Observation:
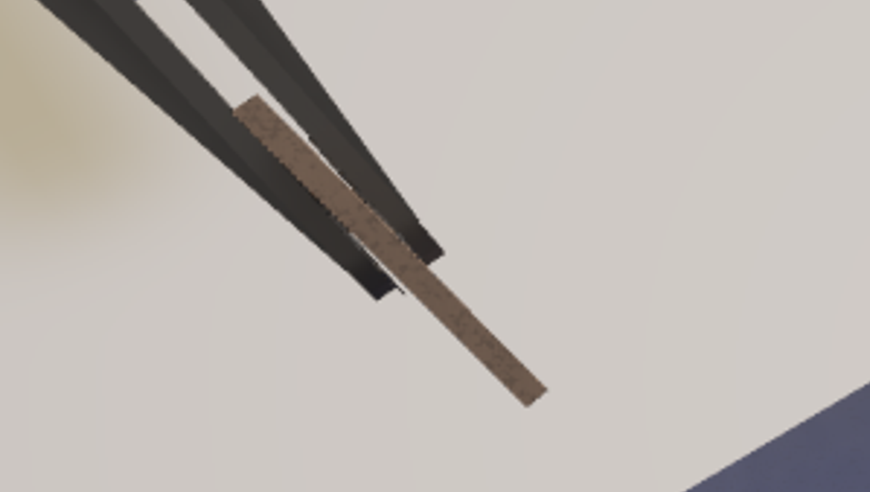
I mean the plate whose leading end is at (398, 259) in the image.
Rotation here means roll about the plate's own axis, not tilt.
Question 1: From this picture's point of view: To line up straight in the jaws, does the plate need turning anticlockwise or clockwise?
clockwise
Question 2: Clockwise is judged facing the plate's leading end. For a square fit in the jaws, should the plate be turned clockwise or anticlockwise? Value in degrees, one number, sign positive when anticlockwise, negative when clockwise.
-3
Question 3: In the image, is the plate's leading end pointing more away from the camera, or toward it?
toward
